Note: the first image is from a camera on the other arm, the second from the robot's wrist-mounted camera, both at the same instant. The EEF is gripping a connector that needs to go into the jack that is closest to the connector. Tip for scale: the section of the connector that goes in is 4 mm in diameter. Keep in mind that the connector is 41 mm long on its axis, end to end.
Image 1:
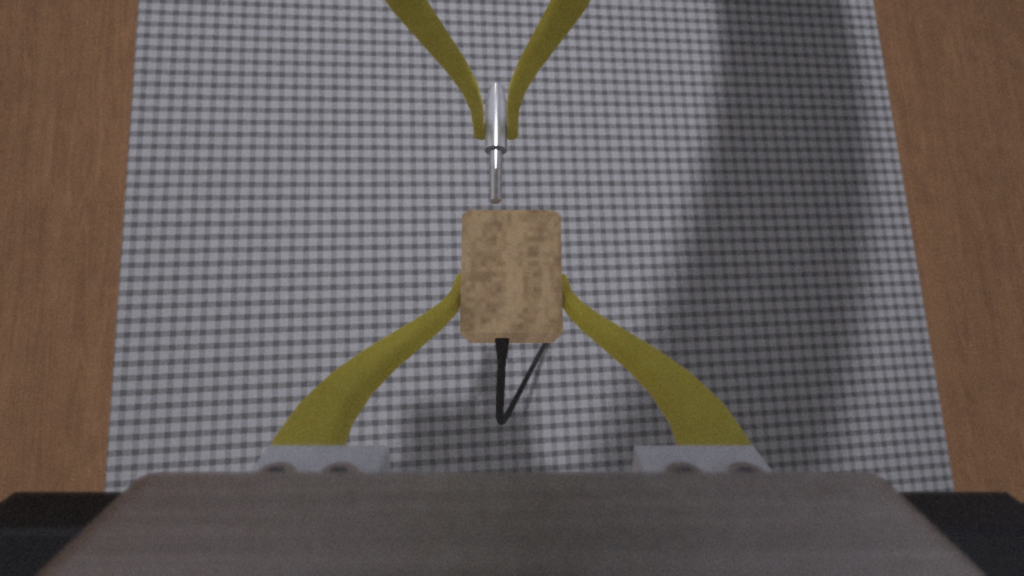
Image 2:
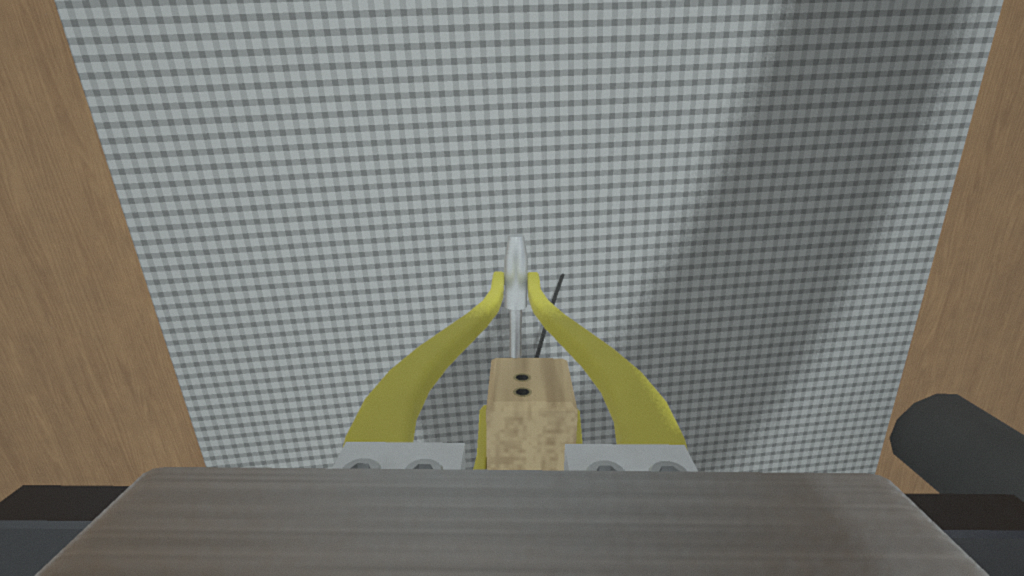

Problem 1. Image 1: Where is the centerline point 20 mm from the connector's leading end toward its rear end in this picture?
(495, 144)

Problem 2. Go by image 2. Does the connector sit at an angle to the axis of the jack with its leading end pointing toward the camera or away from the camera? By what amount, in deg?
0 degrees

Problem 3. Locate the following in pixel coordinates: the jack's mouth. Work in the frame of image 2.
(522, 377)

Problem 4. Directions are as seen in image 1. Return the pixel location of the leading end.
(495, 202)

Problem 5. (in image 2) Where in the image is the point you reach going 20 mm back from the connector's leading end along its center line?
(515, 300)

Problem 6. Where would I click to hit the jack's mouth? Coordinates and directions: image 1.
(502, 226)

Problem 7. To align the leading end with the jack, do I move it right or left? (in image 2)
Right

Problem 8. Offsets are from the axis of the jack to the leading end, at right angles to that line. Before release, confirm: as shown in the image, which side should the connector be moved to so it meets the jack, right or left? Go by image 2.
Right

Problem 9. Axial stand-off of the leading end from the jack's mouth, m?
0.008 m

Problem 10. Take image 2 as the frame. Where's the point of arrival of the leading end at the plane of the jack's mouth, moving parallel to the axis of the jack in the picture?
(515, 378)

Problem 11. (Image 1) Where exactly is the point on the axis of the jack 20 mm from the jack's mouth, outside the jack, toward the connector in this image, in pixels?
(502, 168)

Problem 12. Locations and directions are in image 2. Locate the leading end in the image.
(515, 356)

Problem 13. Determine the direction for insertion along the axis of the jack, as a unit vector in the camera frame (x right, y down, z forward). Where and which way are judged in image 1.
[0.00, 0.98, -0.19]

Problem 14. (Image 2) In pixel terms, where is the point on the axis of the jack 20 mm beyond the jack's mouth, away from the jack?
(522, 322)

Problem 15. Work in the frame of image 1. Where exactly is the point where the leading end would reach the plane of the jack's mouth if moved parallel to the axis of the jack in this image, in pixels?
(495, 226)

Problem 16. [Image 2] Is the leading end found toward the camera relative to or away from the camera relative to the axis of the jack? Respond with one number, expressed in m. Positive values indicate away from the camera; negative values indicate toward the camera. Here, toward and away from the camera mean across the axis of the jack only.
0.000

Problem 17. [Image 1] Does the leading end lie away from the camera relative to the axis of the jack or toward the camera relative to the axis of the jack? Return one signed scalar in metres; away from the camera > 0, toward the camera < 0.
0.000
